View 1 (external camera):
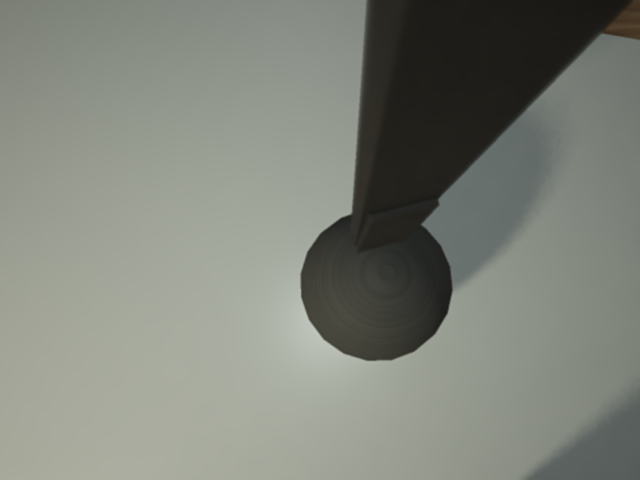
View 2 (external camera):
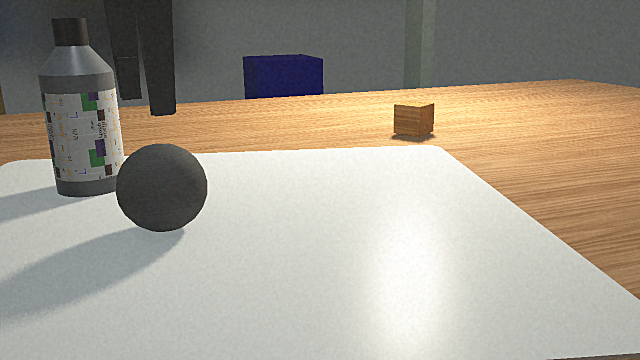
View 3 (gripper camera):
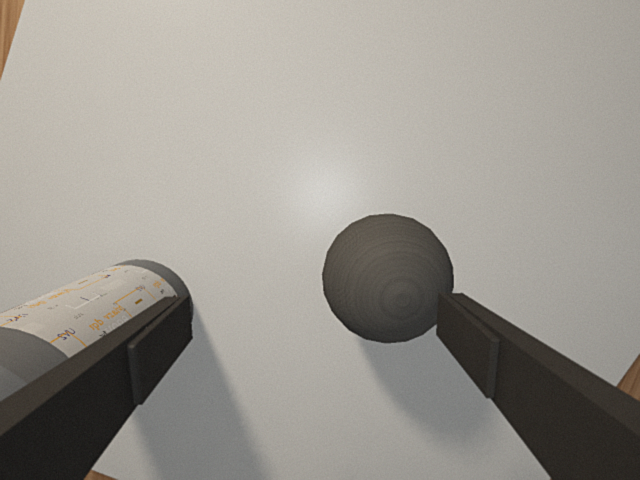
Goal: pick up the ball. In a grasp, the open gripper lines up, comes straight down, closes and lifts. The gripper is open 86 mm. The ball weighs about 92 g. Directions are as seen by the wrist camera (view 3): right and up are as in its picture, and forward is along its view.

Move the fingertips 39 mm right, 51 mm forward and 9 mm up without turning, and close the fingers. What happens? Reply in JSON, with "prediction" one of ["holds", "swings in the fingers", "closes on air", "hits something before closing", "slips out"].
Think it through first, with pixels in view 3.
Open fingertips: (307, 276) and (476, 274)
Their height above the table: 38 mm
Way in: clear.
The fingers overlap it by 28 mm from their tips.
Width at the pads: 64 mm
Once gripped, the pads press on it about 10° from head-on.
Weight: about 92 g
Center of mass: (385, 276), 3 mm horizontally from the middle of where it's gripped
The pads can hold that.
Answer: {"prediction": "holds"}

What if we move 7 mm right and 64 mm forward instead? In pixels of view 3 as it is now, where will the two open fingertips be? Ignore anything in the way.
(250, 289) and (407, 287)

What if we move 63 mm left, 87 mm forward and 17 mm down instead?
(144, 310) and (284, 308)
